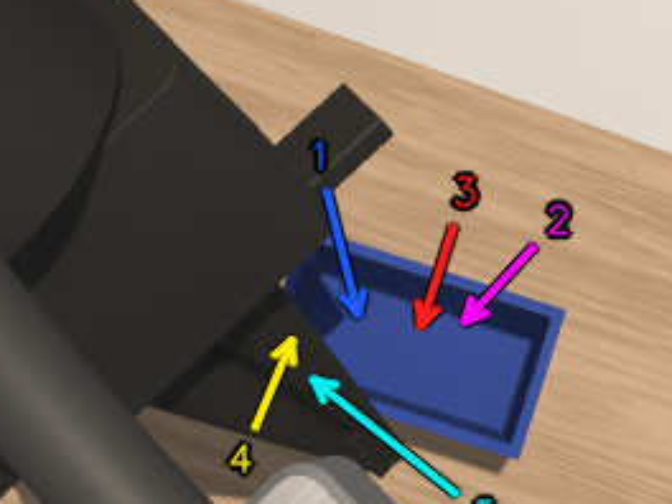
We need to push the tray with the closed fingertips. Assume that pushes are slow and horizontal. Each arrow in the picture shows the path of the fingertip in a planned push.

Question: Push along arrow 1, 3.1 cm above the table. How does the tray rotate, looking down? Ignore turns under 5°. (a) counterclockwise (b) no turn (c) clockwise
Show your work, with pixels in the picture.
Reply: The push goes from (326, 191) to (358, 314).
In the picture, it goes mostly down.
The center of mass is at (416, 341).
The push's line passes left of the center of mass.
Pushing down, left of the center of mass, turns it counterclockwise.
Answer: a
